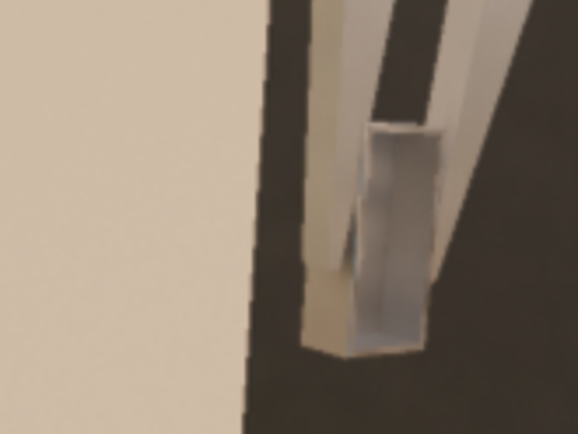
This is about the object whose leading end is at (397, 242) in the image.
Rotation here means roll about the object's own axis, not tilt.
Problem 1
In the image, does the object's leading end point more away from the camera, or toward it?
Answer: Toward
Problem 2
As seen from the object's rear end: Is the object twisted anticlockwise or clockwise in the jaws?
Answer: Clockwise
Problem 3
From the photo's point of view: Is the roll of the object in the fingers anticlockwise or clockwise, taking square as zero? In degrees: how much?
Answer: 8° anticlockwise
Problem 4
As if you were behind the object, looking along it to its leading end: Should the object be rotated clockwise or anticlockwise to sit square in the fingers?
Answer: Anticlockwise
